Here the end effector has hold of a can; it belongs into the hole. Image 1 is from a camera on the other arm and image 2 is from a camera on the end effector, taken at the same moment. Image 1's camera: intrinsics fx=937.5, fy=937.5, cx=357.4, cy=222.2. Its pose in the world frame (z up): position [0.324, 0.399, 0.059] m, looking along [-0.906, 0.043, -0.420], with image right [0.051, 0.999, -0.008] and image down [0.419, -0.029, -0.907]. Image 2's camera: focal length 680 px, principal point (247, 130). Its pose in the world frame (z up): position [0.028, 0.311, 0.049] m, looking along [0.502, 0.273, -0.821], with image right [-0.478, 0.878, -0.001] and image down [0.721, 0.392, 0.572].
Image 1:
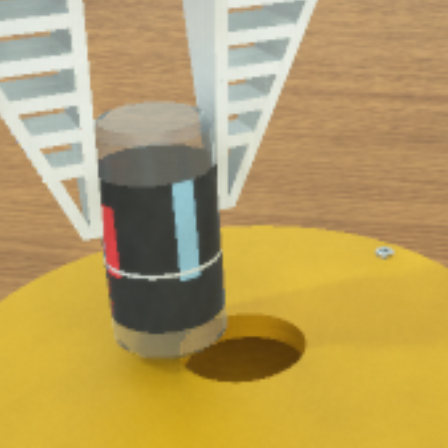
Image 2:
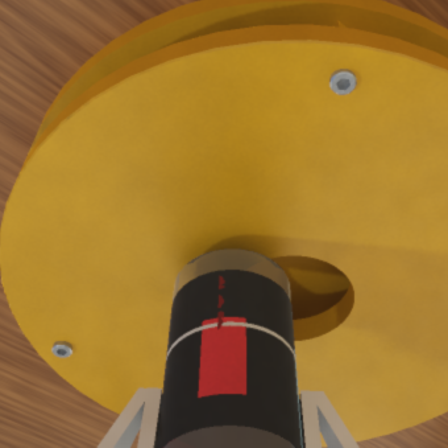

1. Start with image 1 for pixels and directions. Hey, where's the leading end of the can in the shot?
(171, 334)
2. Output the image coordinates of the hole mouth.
(242, 346)
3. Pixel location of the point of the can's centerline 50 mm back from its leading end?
(151, 132)
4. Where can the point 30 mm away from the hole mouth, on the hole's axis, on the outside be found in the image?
(234, 231)
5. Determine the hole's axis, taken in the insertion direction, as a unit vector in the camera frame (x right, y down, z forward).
[0.01, 0.91, 0.42]
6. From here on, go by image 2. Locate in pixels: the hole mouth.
(291, 300)
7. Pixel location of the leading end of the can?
(232, 284)
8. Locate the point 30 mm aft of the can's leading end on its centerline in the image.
(230, 403)
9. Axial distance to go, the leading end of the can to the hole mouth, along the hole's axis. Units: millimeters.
3 mm
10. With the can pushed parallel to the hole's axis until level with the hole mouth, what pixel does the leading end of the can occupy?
(232, 274)
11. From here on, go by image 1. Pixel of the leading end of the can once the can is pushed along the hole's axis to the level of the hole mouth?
(172, 345)
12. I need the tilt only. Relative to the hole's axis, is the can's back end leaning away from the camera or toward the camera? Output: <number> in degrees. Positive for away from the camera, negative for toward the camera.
+1
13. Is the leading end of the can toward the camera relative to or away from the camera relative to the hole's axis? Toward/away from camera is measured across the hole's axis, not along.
Away
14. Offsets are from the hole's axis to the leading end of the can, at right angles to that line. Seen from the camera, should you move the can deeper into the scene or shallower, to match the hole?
Shallower
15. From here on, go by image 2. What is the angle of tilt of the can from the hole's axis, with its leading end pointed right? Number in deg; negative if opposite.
-1
